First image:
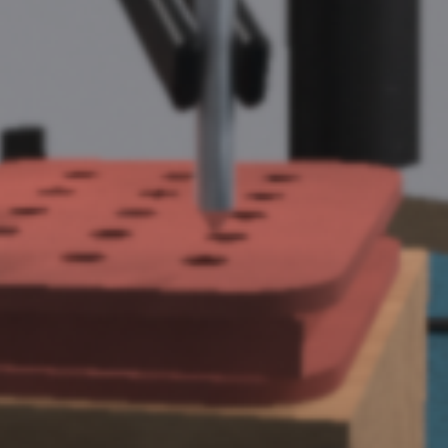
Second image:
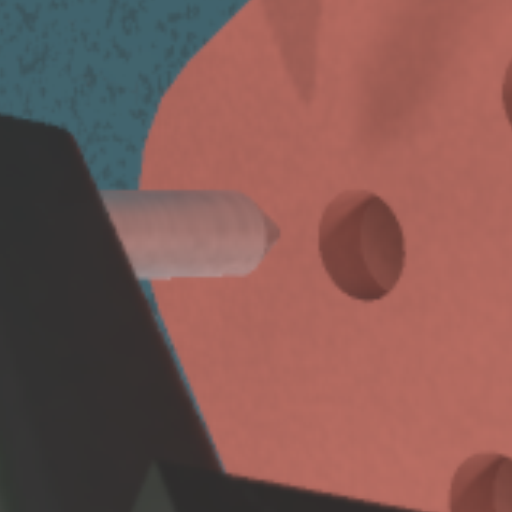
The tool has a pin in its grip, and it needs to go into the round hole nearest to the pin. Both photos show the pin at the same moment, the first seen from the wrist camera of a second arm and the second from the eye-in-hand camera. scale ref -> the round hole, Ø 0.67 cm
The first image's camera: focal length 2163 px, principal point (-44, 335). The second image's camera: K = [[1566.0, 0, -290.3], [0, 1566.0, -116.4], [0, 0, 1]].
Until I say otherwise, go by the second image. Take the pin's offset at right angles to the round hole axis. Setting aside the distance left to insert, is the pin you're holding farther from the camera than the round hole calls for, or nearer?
Farther
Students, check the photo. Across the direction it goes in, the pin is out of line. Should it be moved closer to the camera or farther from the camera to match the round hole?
Closer
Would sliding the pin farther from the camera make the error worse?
Yes
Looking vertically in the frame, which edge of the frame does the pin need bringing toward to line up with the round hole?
The bottom edge
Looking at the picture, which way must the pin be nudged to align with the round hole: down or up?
Down
